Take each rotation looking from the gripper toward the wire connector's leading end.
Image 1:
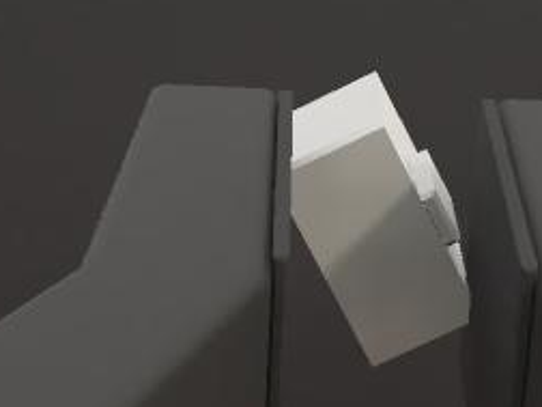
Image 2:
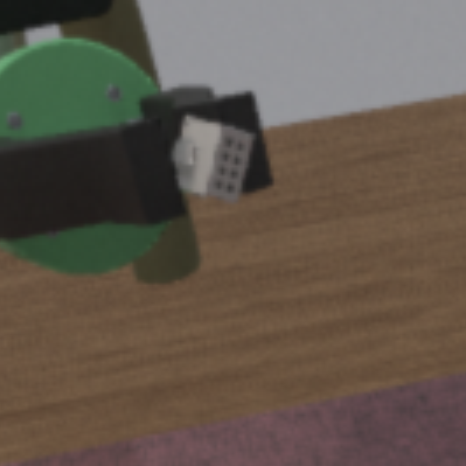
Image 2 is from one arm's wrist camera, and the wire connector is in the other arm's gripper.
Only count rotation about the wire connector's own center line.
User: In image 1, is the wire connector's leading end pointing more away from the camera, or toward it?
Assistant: away
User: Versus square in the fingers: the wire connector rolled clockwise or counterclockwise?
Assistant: counterclockwise
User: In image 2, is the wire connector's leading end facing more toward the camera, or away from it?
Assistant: toward
